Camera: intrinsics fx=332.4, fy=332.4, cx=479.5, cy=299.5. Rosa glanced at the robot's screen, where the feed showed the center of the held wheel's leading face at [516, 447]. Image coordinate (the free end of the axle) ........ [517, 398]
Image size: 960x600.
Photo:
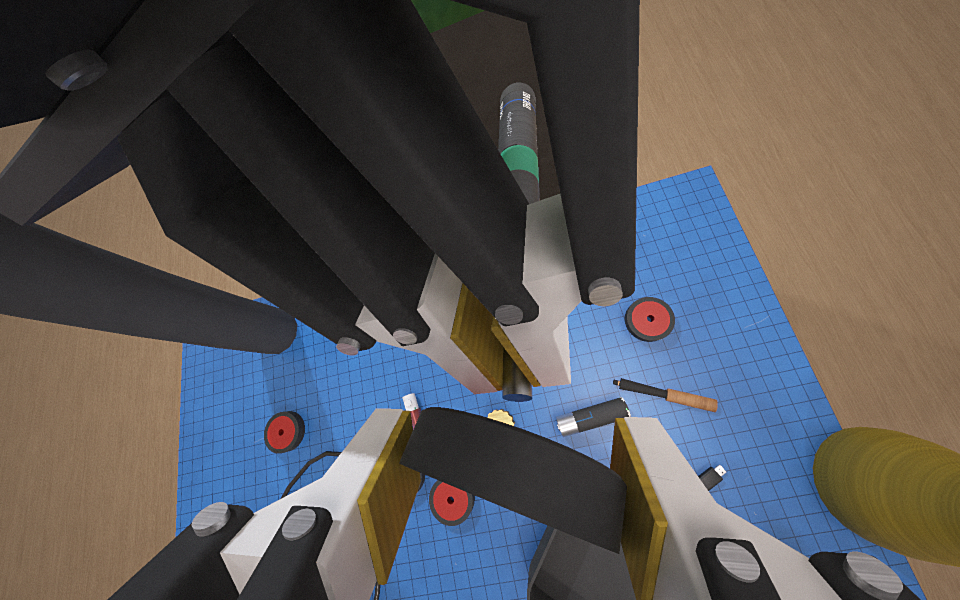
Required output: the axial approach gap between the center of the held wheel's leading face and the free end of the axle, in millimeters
10.2
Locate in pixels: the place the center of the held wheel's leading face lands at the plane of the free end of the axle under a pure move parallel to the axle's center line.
[516, 402]
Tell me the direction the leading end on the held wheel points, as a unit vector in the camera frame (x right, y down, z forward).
[0.33, -0.82, 0.47]
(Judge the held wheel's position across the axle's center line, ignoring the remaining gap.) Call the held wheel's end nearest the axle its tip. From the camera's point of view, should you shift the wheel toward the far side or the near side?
The near side
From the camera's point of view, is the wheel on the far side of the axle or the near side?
The far side
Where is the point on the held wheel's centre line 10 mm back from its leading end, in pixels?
[503, 494]
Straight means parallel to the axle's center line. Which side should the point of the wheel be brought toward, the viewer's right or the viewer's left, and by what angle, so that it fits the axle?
The viewer's left, 16°
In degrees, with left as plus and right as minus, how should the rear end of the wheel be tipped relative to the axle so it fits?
-16°
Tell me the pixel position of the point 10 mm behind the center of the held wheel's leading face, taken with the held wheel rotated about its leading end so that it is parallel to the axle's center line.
[516, 497]
